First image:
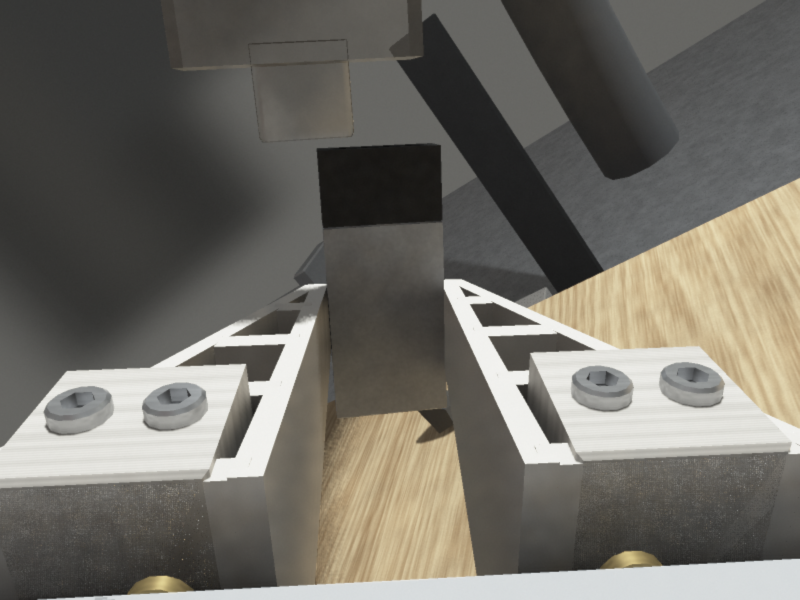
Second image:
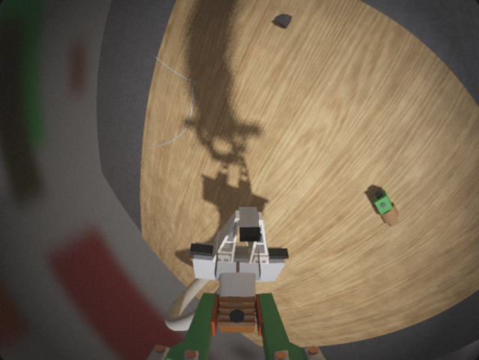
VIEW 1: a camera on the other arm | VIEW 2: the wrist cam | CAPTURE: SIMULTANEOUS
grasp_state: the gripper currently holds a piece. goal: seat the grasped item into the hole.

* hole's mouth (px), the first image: (377, 146)
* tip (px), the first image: (307, 139)
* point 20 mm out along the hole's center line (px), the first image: (370, 11)
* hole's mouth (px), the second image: (250, 238)
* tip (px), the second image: (238, 242)
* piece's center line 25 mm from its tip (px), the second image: (237, 265)
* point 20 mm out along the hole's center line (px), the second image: (251, 255)
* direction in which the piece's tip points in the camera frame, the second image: [0.00, -0.48, 0.88]
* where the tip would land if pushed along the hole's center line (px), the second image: (238, 241)
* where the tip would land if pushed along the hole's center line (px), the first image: (308, 150)

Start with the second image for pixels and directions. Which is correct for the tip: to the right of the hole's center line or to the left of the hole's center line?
left

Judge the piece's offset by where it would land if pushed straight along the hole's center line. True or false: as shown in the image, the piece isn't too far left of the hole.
False

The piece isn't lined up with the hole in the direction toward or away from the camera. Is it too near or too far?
Too far

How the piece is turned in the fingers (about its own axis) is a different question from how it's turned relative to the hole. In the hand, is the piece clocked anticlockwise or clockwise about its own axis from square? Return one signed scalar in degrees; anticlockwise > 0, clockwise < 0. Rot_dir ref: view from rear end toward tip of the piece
0

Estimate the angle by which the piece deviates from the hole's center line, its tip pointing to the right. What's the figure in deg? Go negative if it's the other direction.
1

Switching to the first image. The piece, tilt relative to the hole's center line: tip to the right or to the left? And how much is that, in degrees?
1° right

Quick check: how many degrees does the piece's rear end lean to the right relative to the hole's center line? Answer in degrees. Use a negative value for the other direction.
-1

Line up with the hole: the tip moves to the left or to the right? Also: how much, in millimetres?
10.8 mm right

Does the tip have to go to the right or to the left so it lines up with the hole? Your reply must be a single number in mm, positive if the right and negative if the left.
10.8
